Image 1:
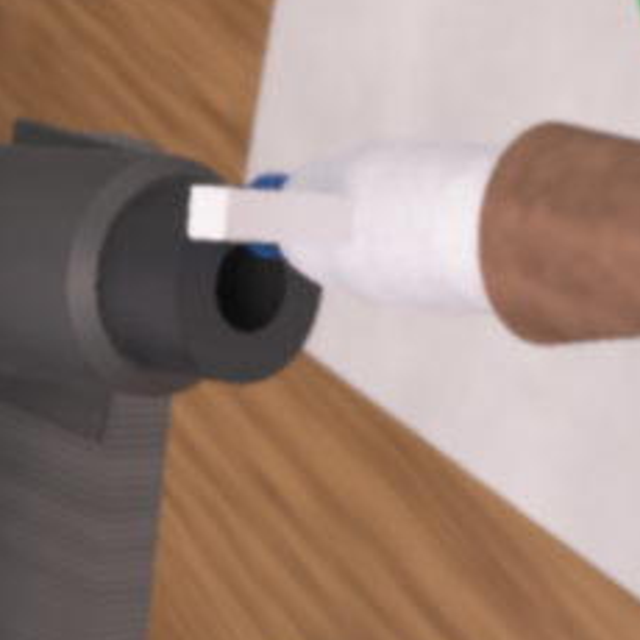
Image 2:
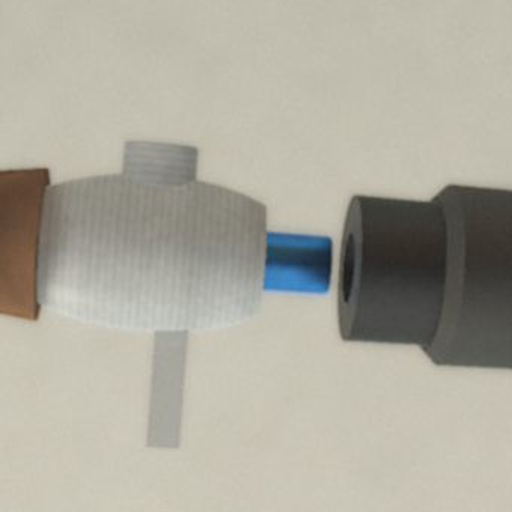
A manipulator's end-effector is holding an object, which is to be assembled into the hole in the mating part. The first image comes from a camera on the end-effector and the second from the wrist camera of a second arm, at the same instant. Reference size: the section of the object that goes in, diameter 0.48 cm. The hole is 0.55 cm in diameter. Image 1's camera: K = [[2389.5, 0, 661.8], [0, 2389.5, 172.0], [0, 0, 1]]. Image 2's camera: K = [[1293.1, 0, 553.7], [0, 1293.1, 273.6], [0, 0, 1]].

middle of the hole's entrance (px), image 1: (251, 285)
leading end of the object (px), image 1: (267, 214)
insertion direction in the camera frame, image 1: [-0.79, -0.05, 0.61]
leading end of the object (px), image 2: (329, 265)
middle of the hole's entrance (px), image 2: (348, 267)
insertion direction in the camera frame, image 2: [0.95, 0.07, 0.31]
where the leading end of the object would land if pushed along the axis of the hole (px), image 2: (340, 266)
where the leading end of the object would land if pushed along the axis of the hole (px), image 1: (256, 213)
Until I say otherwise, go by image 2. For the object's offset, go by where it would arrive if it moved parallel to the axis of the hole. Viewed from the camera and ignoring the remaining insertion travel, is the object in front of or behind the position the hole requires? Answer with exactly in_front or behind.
behind
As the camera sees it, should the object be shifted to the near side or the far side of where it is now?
the near side
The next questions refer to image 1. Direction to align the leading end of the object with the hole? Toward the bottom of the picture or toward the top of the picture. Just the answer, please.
down
